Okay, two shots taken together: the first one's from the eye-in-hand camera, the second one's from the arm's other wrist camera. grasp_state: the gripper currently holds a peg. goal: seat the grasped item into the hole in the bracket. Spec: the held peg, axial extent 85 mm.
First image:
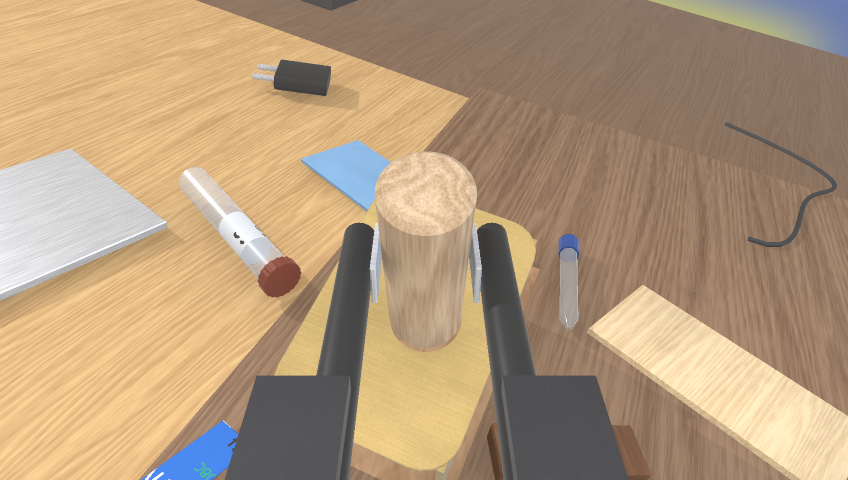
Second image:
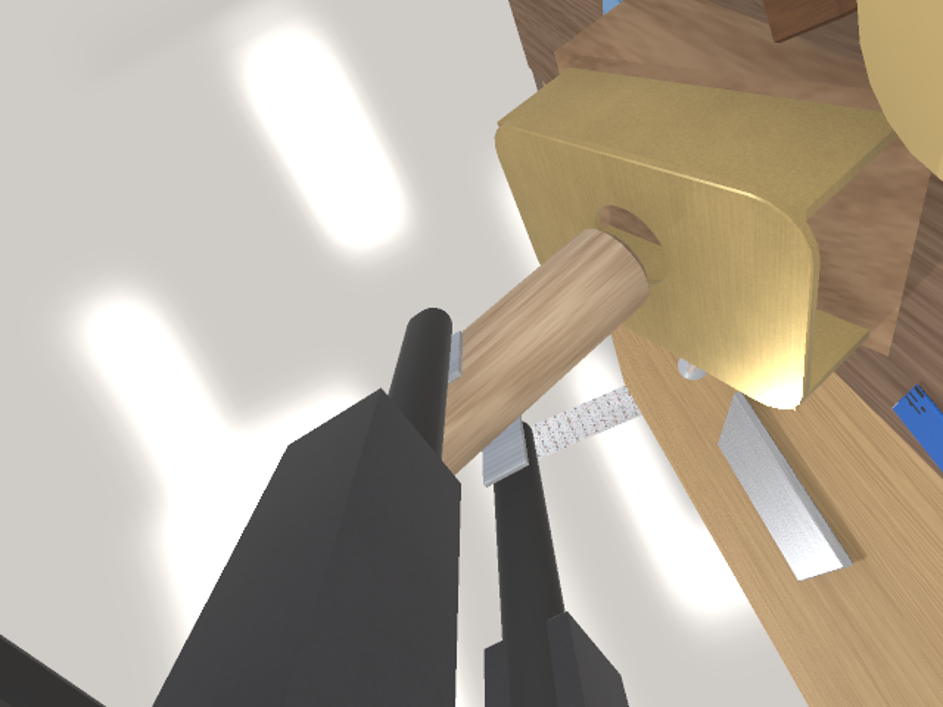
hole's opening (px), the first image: (425, 318)
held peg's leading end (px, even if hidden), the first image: (425, 316)
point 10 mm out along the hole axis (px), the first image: (425, 307)
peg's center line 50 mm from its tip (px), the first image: (425, 251)
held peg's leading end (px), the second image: (616, 264)
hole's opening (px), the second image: (629, 246)
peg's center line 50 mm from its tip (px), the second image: (485, 377)
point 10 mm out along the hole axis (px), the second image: (605, 267)
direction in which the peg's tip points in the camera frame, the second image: [0.74, -0.64, 0.20]
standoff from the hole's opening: 8 mm
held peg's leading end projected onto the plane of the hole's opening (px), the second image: (636, 246)
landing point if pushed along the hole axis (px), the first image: (425, 324)

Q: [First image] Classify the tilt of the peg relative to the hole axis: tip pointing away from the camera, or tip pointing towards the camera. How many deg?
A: away, 1°

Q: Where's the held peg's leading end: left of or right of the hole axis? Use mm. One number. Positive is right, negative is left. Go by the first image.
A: 0

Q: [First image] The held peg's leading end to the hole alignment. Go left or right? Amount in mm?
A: 0 mm

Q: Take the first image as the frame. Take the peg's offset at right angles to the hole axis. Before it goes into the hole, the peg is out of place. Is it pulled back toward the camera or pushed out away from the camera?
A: Pulled back
